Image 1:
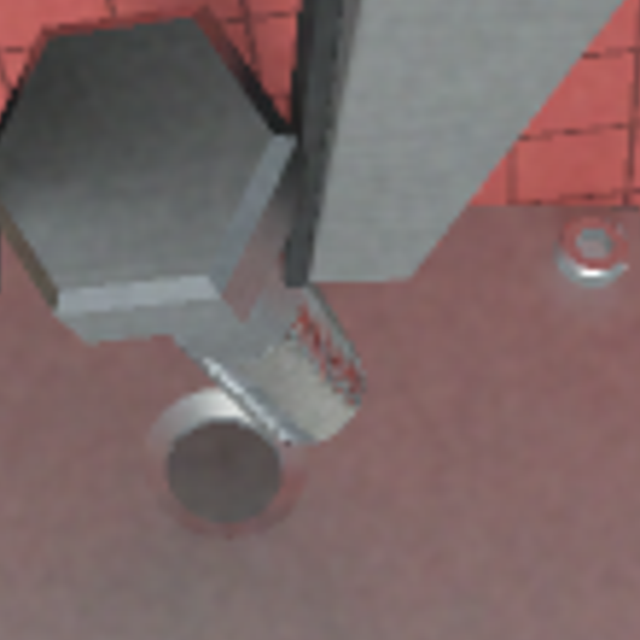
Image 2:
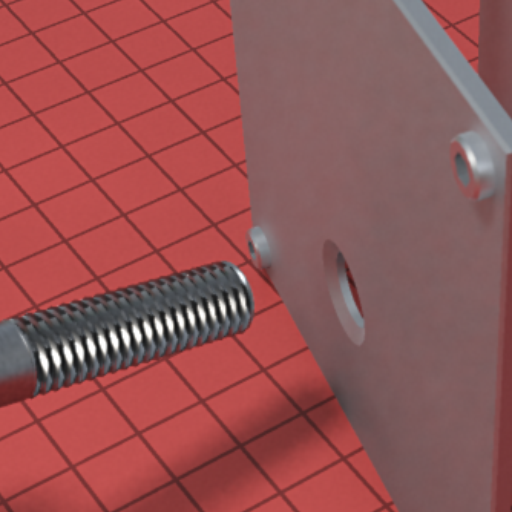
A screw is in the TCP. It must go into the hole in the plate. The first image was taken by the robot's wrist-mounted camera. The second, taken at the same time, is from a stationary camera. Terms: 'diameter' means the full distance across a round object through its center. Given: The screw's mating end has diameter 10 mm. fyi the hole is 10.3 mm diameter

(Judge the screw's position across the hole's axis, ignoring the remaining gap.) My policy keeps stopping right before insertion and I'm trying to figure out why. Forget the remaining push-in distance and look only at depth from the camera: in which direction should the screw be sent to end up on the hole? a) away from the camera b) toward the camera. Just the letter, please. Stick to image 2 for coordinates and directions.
b
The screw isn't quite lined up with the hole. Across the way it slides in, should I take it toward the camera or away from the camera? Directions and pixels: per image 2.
toward
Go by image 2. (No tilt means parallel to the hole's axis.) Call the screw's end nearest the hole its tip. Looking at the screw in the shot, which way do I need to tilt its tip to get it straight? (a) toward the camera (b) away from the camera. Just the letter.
a
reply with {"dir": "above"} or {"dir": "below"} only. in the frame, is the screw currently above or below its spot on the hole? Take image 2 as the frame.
{"dir": "above"}
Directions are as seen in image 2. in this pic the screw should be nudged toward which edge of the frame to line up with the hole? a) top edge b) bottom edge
b
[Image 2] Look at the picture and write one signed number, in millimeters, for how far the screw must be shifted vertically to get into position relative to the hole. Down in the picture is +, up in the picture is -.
+4 mm
